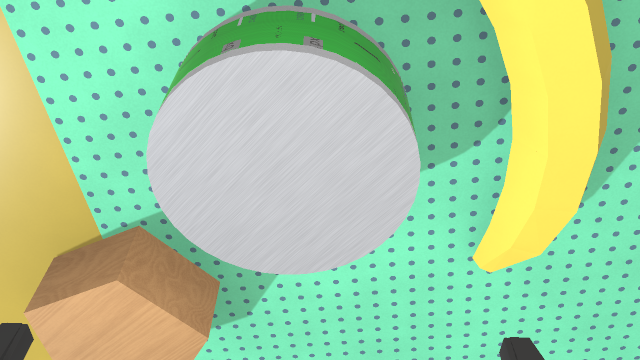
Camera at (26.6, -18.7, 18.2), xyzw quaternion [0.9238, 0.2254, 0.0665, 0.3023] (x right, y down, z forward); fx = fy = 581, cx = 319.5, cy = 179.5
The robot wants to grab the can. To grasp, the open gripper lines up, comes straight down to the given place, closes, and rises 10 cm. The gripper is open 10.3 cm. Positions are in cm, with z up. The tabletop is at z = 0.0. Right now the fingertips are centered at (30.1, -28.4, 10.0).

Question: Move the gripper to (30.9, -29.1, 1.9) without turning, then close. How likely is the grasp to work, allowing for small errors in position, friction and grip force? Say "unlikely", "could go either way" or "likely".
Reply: likely

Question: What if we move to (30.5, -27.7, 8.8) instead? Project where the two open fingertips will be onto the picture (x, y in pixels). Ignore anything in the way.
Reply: (75, 276) and (522, 288)
